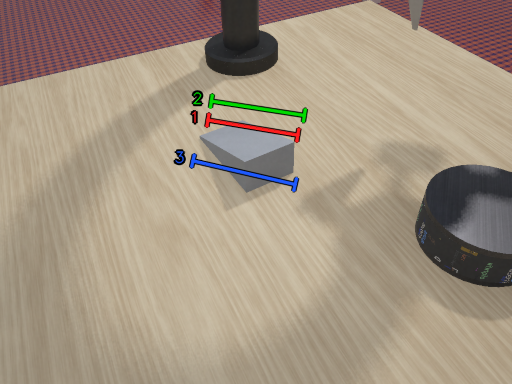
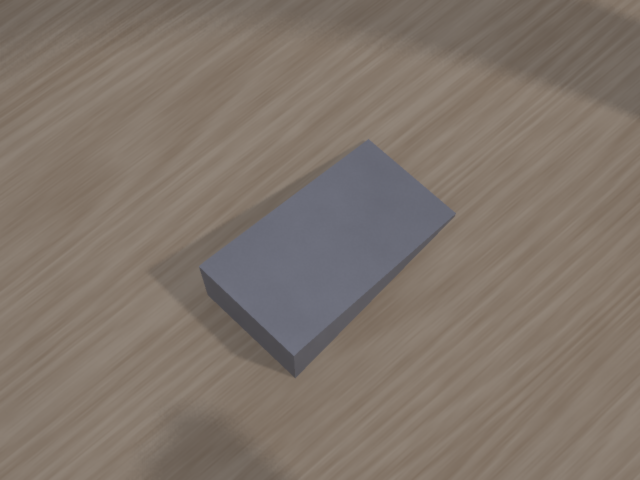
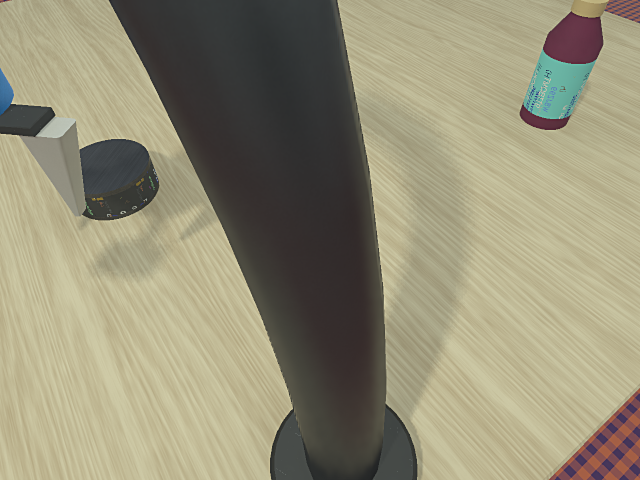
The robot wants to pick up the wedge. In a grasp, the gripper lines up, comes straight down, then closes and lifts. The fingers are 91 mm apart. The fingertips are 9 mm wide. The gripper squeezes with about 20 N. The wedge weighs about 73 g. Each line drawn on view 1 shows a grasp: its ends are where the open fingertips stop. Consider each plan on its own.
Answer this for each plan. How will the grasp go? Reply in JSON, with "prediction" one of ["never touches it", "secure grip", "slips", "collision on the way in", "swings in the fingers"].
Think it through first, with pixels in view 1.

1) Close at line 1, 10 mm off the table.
Open fingertips: (207, 120) and (297, 135)
Way in: clear.
The fingers overlap it by 4 mm from their tips.
They meet a corner or a slope.
That's too steep for friction to hold.
Answer: {"prediction": "slips"}

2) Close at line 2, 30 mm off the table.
Open fingertips: (211, 101) and (304, 115)
Way in: clear.
Between the pads: nothing. They close 17 mm short of it.
Answer: {"prediction": "never touches it"}
